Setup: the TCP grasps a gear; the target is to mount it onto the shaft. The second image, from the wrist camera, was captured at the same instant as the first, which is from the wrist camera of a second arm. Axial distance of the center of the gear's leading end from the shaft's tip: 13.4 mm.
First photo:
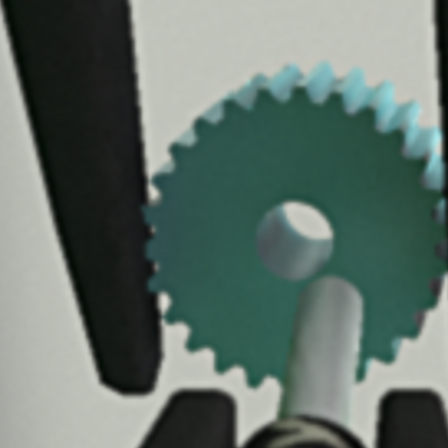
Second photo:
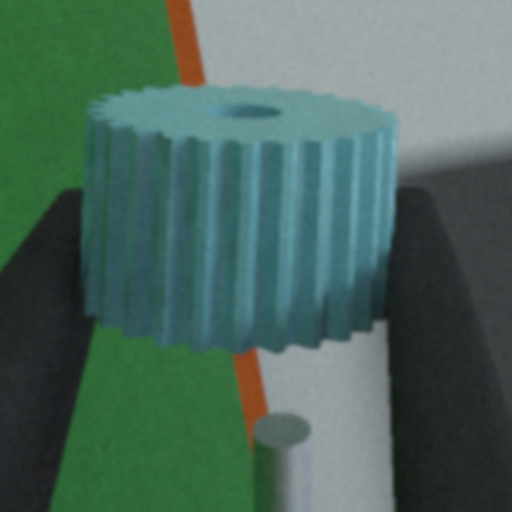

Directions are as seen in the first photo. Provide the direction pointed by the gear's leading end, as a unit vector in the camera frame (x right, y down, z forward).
[-0.06, 0.09, -0.99]

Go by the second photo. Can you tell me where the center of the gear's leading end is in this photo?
(235,299)

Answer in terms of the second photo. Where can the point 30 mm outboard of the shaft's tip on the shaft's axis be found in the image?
(278,128)

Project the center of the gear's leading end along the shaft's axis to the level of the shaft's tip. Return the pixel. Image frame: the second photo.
(237,429)

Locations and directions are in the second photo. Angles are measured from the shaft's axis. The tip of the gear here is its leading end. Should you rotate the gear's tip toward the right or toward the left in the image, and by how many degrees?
Toward the right, 3°

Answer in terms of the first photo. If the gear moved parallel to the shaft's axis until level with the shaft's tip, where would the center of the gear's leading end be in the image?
(280,309)

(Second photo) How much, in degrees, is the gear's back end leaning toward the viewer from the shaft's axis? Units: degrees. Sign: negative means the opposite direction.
-12

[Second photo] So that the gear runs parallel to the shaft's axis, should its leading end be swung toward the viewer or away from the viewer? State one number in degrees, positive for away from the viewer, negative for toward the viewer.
12

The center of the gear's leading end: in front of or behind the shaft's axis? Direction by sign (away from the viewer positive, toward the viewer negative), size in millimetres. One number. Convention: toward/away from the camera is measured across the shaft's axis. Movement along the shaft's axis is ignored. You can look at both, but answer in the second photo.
0.3

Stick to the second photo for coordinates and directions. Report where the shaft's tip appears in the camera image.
(281,429)

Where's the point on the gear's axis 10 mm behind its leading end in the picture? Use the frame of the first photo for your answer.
(309,218)

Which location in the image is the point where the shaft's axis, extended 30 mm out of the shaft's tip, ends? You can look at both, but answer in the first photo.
(350,167)

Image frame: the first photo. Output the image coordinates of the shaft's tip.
(330,307)

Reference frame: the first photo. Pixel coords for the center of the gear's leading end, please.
(294,241)

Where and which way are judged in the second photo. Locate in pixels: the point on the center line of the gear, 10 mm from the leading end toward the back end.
(240,189)
